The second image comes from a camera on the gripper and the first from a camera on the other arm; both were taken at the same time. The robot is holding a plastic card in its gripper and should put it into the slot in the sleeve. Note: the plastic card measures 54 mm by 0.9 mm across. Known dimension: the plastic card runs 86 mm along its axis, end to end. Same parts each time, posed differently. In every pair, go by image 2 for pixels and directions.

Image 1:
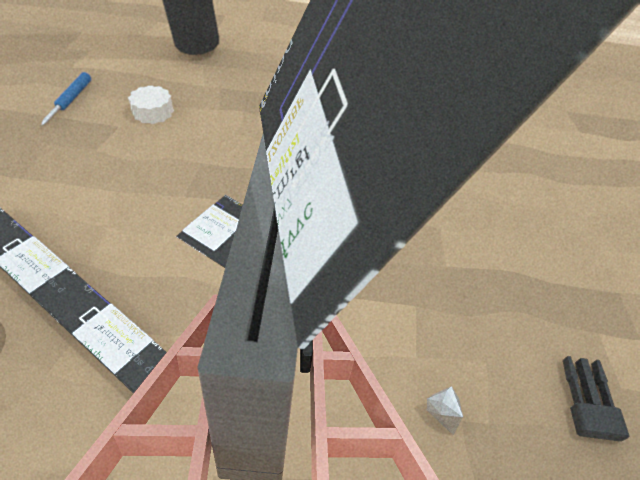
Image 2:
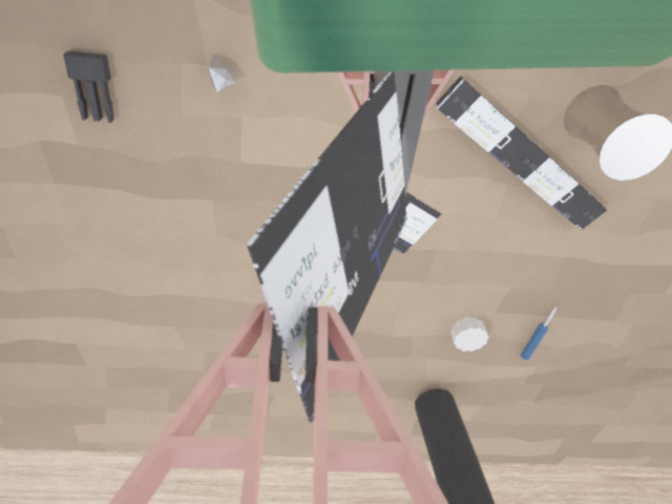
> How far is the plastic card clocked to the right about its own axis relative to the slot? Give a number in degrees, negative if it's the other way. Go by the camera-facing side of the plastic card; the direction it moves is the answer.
-15

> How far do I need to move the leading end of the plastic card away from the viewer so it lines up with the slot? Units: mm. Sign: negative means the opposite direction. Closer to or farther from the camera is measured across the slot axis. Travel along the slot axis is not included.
3.4

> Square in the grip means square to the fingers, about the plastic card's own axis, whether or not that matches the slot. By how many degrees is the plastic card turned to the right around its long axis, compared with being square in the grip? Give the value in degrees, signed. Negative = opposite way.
-15

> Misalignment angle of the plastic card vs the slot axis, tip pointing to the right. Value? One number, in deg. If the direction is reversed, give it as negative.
21

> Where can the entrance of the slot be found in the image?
(396, 152)

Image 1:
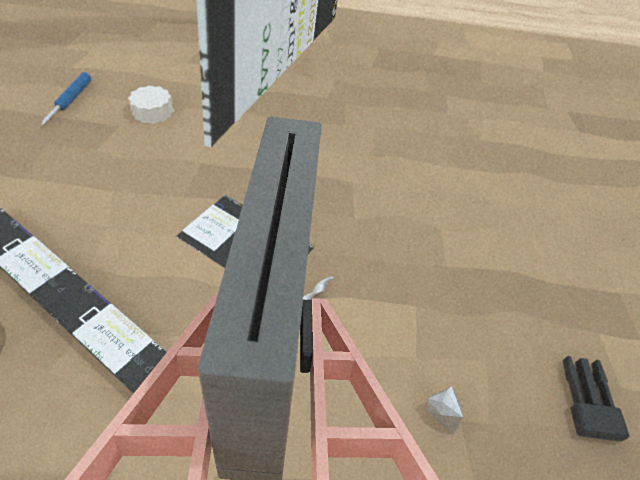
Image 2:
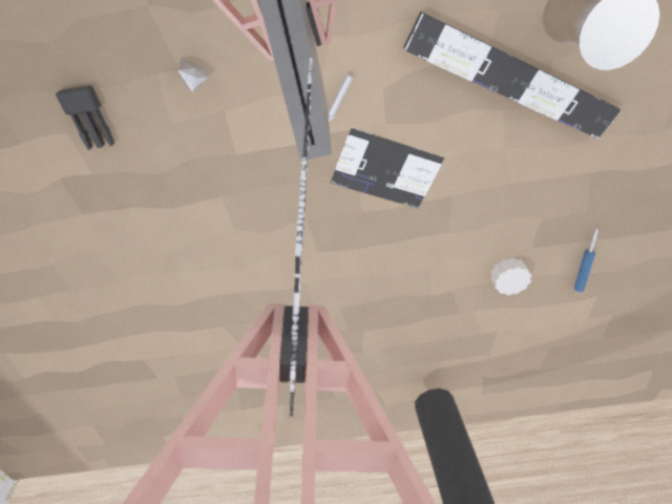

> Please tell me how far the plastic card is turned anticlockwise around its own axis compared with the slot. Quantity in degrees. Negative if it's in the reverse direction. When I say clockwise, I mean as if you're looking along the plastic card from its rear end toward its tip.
-15

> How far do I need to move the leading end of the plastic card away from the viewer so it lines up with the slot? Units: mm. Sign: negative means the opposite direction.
-11.7

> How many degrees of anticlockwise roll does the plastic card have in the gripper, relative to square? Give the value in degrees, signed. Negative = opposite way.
0

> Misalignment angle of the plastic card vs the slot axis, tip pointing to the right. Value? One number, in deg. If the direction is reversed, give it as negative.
2

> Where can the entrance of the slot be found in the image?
(297, 78)

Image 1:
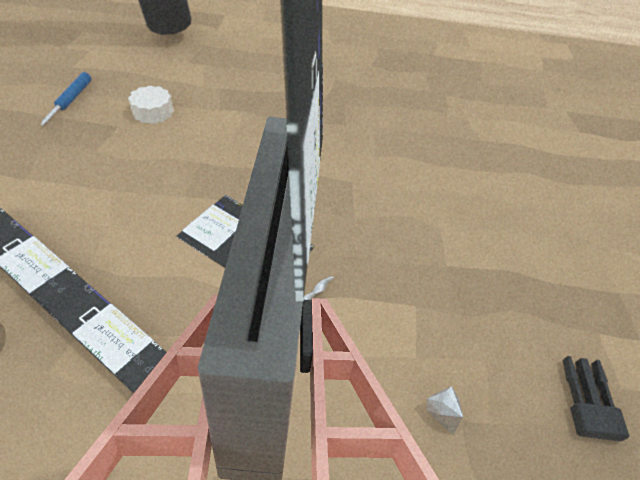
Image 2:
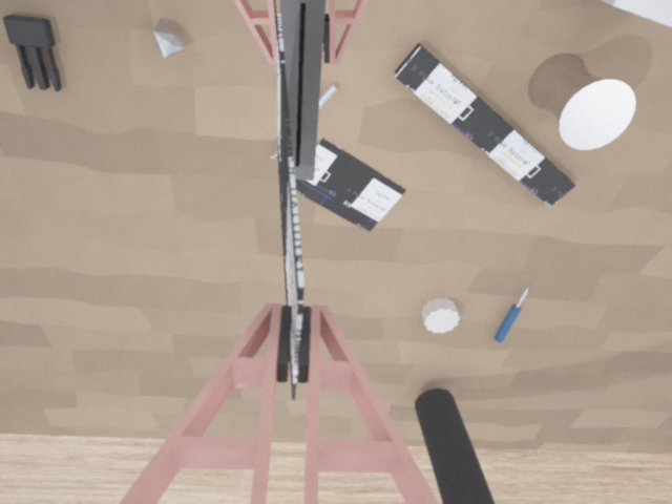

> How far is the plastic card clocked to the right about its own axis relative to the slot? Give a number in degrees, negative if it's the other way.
0

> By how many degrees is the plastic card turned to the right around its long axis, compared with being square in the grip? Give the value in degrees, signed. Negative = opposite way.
1

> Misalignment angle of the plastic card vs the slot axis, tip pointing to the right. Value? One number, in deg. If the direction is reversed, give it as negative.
-8

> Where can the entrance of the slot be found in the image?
(299, 95)

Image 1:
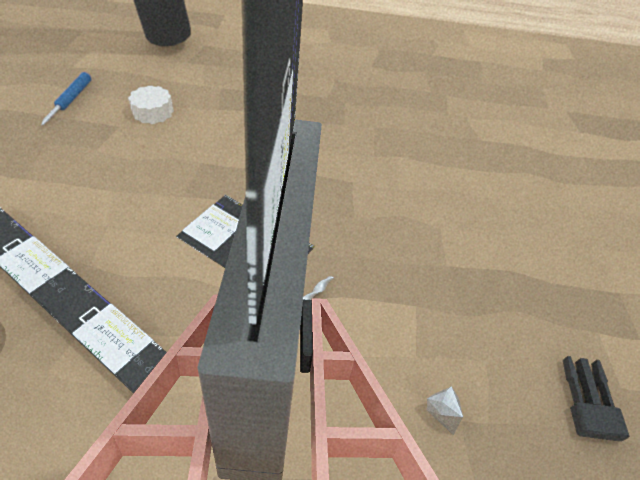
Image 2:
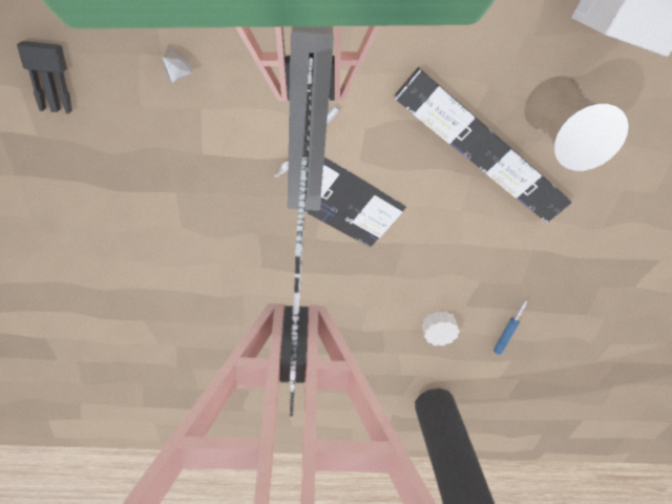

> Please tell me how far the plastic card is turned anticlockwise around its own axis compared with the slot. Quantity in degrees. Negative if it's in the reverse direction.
0

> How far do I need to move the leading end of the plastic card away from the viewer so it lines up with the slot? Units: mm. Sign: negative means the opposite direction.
0.0

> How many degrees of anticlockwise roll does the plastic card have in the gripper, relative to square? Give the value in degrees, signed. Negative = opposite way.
0

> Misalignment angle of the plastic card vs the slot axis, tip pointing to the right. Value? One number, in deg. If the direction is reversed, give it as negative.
0

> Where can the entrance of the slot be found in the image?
(307, 133)

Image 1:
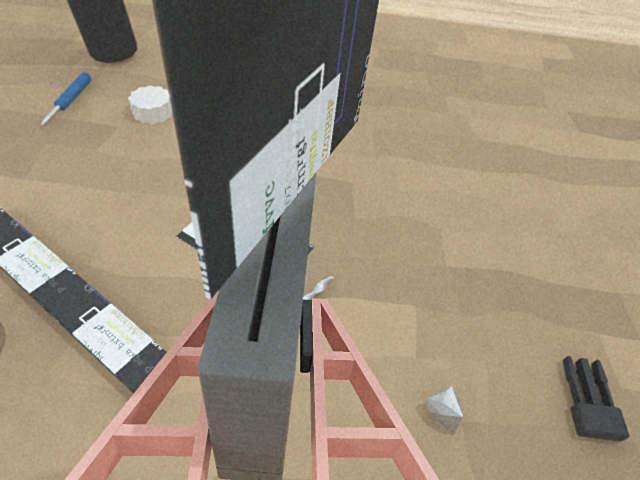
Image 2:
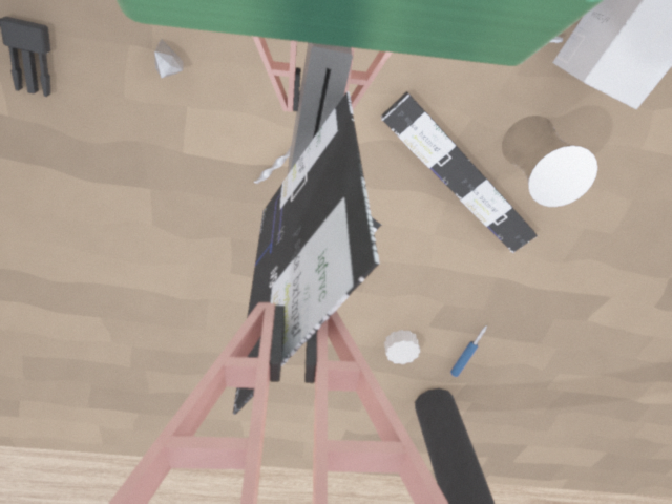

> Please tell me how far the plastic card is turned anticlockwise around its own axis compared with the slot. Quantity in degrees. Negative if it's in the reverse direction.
-23

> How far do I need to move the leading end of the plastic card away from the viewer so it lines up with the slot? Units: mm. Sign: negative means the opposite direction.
-2.5

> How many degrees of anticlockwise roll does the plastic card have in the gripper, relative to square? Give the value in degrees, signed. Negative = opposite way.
-30

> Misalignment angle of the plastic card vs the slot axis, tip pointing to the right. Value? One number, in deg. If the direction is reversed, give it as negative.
-1

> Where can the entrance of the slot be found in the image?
(313, 146)

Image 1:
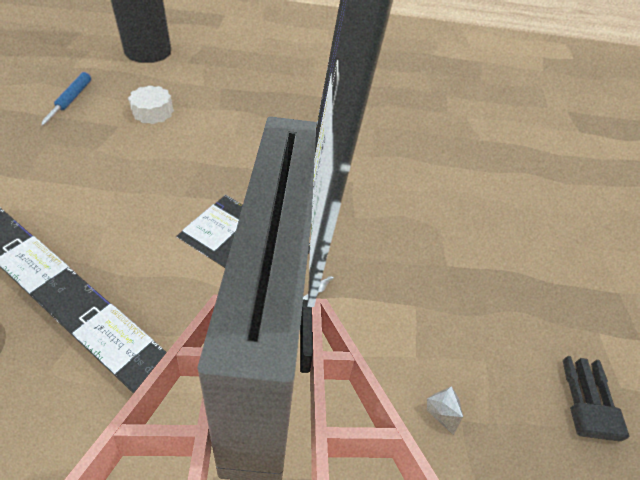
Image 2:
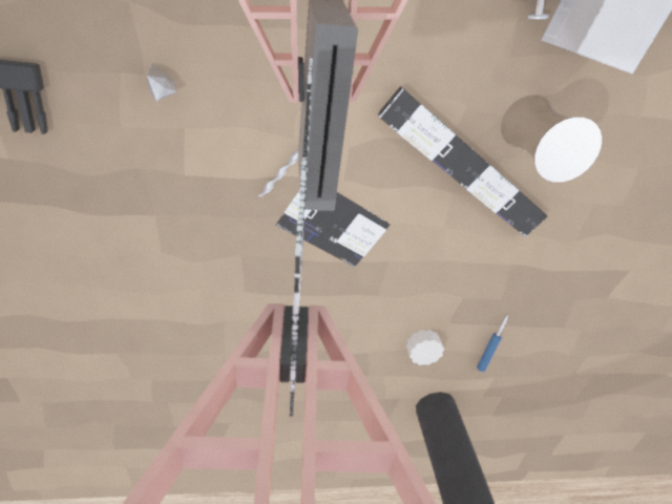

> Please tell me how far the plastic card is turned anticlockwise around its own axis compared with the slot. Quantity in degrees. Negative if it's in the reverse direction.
2

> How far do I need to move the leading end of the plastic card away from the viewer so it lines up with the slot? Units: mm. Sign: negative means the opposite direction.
-0.9

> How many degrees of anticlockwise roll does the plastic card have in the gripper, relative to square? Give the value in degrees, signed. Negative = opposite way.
0

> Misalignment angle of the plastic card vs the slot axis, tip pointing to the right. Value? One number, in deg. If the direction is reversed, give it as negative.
5

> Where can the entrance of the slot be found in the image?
(326, 129)
